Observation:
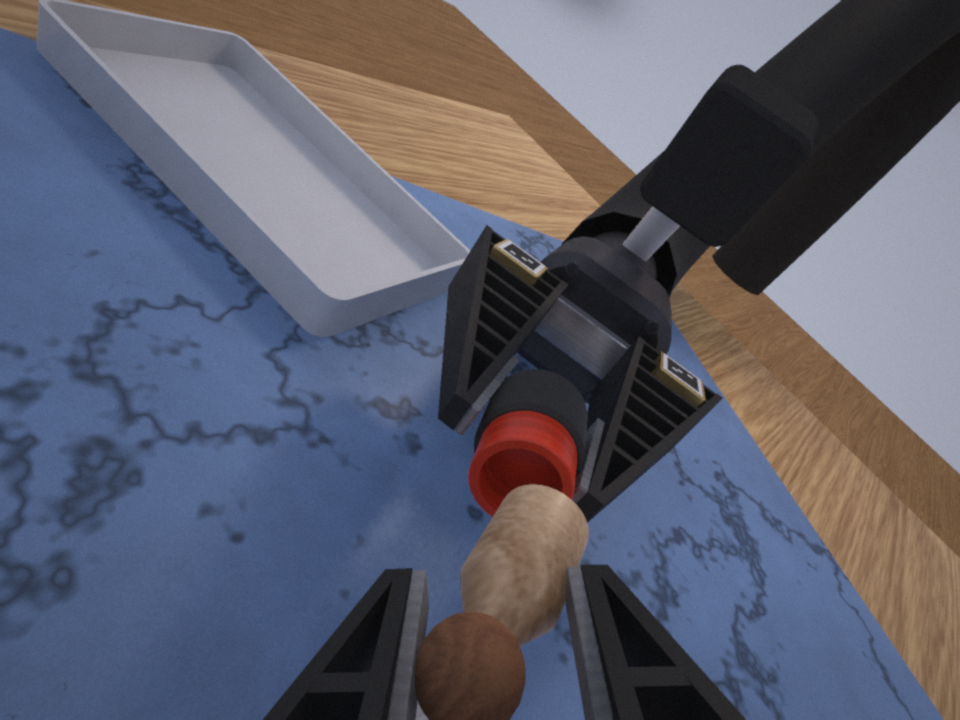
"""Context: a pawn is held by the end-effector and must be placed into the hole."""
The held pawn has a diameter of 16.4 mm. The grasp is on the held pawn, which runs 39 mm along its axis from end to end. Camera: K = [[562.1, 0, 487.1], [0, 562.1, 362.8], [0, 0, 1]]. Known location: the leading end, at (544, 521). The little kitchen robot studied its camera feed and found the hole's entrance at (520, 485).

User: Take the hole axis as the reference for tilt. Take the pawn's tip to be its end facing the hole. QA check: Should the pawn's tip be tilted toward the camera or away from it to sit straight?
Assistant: The tip should be tilted 3° away from the camera.
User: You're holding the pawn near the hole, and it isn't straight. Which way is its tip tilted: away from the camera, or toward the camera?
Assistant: toward
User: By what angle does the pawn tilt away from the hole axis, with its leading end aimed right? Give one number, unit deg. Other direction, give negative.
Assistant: 12
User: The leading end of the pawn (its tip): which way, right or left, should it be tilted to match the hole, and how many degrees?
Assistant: Left, 12°
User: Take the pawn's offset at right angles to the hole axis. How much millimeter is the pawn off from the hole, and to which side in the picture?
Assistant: 5.8 mm to the right
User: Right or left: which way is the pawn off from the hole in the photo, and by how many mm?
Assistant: Right, 5.8 mm
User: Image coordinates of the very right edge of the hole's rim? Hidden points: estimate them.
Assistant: (562, 494)
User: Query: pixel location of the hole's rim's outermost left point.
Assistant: (478, 475)
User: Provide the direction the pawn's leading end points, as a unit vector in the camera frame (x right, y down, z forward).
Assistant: [0.39, -0.38, 0.84]
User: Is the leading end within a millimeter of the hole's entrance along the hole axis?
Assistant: No
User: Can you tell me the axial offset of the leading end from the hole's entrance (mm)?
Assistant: 9.9
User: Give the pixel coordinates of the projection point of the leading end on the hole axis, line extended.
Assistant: (512, 517)
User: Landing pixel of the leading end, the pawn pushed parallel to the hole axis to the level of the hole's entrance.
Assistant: (549, 489)
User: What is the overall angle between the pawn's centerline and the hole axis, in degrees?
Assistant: 12
